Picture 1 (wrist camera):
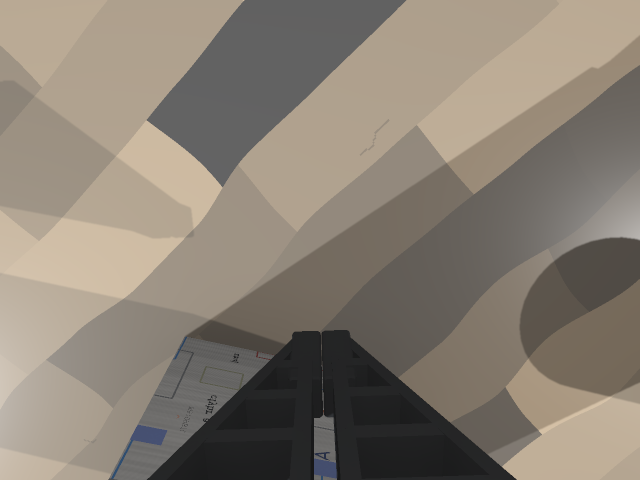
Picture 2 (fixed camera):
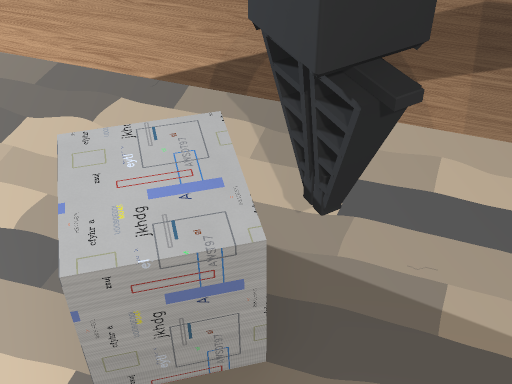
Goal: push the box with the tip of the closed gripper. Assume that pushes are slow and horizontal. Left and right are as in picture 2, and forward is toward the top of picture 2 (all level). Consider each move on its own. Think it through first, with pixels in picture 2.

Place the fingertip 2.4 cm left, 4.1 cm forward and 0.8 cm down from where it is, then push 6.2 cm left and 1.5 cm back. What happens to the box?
Center of mass: [161, 248]
Path: [271, 162] to [155, 181]
Looking along the push, its line passes 4.3 cm right of the center of mass.
Pushing on the right turns it counterclockwise.
Answer: It slides, and turns counterclockwise by about 30° (seen from above).

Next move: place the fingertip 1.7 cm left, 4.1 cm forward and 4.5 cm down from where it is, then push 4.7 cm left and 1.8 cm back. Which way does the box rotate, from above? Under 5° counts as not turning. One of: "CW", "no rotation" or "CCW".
Center of mass: [161, 248]
Path: [282, 211] to [200, 233]
Looking along the push, its line passes 3.2 cm right of the center of mass.
Pushing on the right turns it counterclockwise.
Answer: CCW

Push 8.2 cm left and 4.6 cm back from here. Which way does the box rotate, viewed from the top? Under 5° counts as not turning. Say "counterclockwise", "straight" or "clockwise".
Center of mass: [161, 248]
Path: [321, 202] to [142, 273]
Looking along the push, its line passes 2.4 cm left of the center of mass.
Pushing on the left turns it clockwise.
Answer: clockwise

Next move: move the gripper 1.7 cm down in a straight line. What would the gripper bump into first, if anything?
Path of the gripper's tip: [321, 202] to [320, 226]
Height above the table: 5.7 cm to 4.1 cm
Nothing is in the way.
Answer: Nothing
